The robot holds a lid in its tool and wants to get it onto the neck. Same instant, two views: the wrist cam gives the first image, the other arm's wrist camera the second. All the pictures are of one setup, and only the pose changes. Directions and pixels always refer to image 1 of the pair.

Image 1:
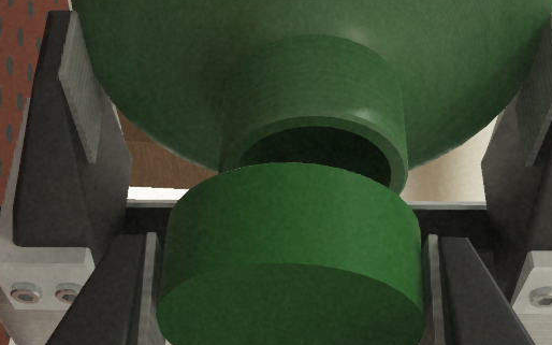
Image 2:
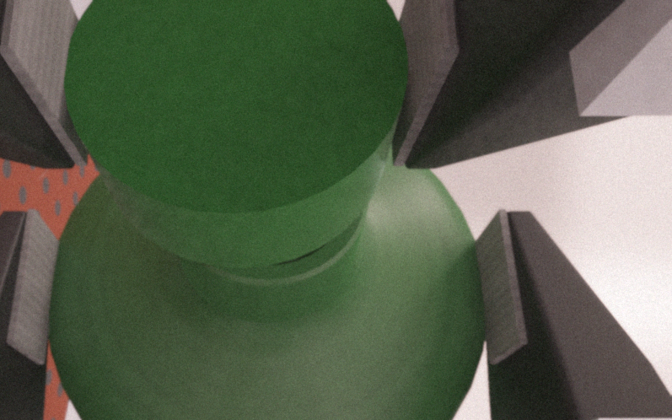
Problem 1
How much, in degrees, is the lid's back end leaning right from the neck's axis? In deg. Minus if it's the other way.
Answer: -2

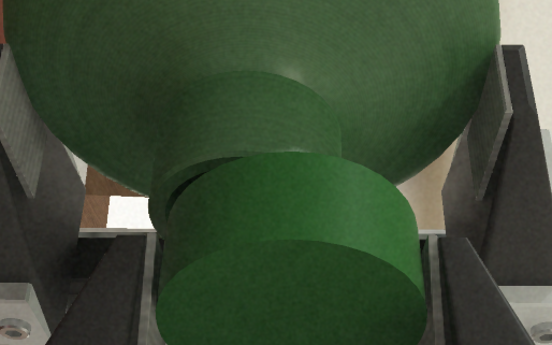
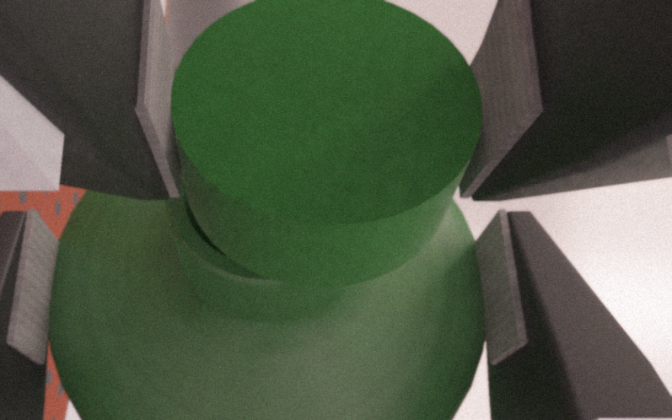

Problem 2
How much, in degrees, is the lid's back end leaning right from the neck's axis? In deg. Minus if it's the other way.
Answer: 0
